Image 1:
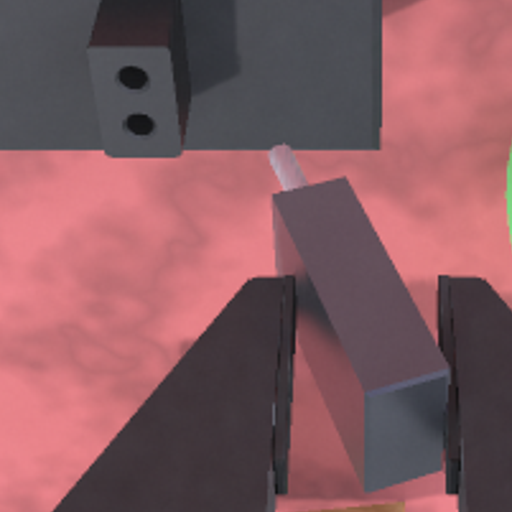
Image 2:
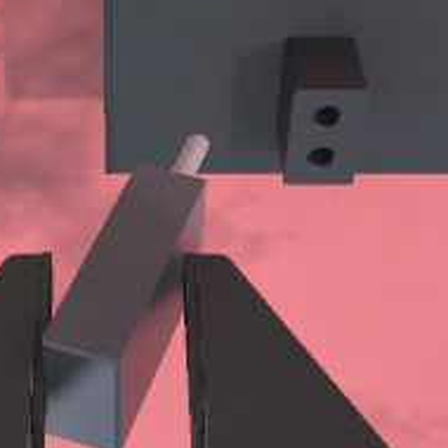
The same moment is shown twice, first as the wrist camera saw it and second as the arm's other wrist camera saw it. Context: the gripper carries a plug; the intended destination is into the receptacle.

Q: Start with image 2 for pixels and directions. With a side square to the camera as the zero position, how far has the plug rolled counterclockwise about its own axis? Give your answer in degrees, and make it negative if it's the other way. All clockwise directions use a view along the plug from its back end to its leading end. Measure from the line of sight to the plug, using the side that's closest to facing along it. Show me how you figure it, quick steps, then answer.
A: Across its leading end, its midline runs from [187, 161] to [207, 166]
Square to the camera, that would run from [187, 159] to [206, 168]
So it's rolled about 17° counterclockwise
So: +17

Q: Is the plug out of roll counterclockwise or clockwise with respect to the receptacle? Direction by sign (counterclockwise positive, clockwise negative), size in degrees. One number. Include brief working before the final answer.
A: Across its leading end, its midline runs from [187, 161] to [207, 166]
Matched to the receptacle, that would run from [187, 161] to [207, 166]
So it's rolled about 0°
So: 0

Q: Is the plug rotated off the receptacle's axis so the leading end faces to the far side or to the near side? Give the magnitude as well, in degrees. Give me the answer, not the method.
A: 4 deg to the far side

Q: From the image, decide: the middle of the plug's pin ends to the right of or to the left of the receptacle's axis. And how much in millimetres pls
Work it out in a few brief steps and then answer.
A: Leading end at [197, 164], receptacle at [324, 139]
Gap along the axis ≈ 6.6 mm
Pushed straight in, it lands at [193, 118]
Its miss has a component of 127.0 px left
Scale that way ≈ 10.55 px/mm
Offset = 127.0 / 10.55 = 12.0 mm
So: 12.0 mm left

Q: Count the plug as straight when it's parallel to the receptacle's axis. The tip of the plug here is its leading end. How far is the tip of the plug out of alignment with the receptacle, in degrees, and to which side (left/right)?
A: 20 degrees, right

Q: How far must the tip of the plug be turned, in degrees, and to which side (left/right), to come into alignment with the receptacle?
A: 20 degrees, left

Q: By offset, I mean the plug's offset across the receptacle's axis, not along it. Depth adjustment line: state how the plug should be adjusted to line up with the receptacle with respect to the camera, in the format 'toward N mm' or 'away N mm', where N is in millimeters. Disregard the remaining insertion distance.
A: away 4.8 mm

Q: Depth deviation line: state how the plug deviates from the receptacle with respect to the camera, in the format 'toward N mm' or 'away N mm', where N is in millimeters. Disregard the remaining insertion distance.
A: toward 4.8 mm
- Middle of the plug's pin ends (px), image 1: [281, 177]
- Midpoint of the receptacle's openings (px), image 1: [136, 104]
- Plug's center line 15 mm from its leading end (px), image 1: [340, 299]
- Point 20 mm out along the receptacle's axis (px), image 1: [101, 267]
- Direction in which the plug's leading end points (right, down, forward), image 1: [-0.35, -0.63, 0.69]
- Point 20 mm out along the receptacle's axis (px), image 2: [354, 291]
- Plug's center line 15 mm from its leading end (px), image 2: [141, 276]
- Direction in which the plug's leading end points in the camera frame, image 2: [0.35, -0.63, 0.70]
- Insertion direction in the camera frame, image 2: [0.00, -0.67, 0.74]
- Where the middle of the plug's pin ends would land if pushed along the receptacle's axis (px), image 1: [284, 127]

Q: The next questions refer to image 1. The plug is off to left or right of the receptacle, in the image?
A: Right

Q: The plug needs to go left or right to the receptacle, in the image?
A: Left
